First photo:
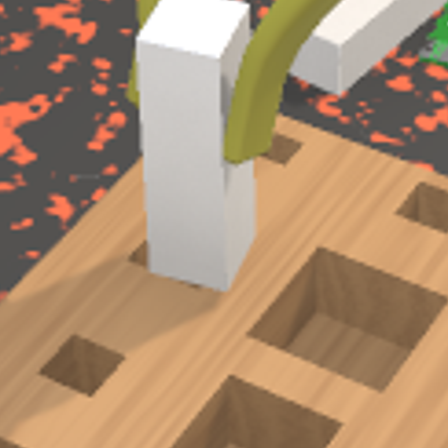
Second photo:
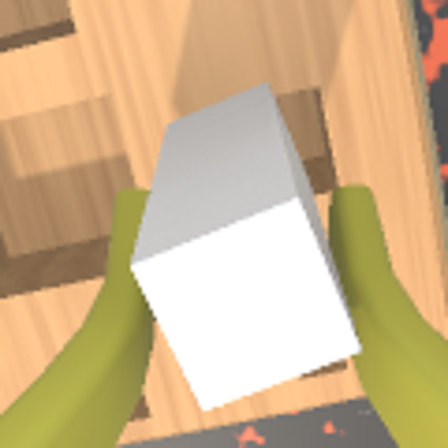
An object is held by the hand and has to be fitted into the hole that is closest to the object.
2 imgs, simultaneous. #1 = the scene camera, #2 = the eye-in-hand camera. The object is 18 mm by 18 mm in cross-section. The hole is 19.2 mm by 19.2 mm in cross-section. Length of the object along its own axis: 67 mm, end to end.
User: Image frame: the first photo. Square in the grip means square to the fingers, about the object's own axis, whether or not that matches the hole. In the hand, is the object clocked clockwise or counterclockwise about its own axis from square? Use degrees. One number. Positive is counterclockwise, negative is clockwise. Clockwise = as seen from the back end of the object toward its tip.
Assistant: 22.6

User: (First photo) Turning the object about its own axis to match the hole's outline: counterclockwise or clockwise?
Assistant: clockwise

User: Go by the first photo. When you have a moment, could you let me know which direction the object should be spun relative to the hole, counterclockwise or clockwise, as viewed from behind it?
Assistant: Clockwise

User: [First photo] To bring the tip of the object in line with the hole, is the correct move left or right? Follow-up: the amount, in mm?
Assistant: left, 3.8 mm

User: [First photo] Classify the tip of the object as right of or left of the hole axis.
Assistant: right

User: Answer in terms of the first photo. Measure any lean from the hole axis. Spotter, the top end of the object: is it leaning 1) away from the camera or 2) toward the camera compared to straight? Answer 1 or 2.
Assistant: 2

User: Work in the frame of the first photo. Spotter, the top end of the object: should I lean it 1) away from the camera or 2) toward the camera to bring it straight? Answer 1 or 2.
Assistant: 1

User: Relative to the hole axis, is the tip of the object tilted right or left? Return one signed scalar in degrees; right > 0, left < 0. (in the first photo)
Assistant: 2.1

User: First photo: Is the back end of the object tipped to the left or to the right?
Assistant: left

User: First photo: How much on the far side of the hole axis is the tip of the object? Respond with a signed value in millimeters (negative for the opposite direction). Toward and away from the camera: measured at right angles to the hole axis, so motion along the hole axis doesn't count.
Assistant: -5.3
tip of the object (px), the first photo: (203, 254)
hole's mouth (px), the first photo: (185, 249)
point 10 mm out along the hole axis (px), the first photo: (186, 215)
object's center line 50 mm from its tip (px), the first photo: (195, 82)
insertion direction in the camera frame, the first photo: [-0.02, 0.87, 0.49]
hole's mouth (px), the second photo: (275, 151)
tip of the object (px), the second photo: (238, 150)
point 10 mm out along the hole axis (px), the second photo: (279, 170)
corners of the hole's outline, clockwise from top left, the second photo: (208, 110), (319, 86), (339, 190), (232, 213)
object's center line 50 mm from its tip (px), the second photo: (245, 253)
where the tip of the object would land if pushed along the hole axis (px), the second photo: (237, 144)
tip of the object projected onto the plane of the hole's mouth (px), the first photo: (203, 265)
